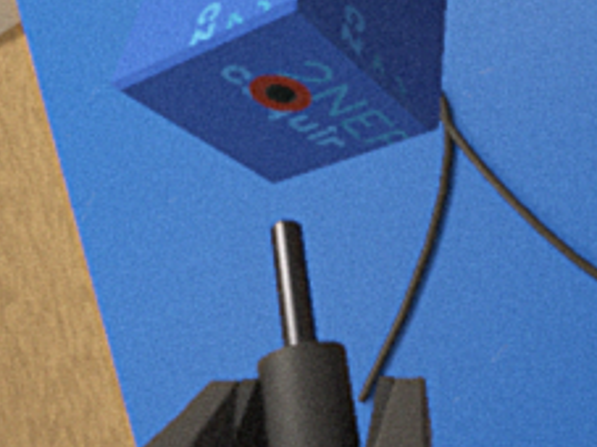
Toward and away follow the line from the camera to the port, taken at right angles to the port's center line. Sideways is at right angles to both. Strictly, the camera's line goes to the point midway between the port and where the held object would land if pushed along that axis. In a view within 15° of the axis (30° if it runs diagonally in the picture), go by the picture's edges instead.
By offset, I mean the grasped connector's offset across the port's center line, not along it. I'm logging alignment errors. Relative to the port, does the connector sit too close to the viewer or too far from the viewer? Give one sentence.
It sits too close to the viewer.
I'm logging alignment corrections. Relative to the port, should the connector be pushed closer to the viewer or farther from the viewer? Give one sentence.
It should be pushed farther from the viewer.
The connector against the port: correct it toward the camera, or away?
away
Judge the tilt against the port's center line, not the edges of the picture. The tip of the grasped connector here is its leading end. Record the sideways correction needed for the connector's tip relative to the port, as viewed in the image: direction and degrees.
Right, 15°
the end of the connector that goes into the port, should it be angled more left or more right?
right
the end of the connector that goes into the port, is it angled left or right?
left
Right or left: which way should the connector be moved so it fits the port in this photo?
left
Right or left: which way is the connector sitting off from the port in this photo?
right
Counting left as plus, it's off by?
-4.1 mm
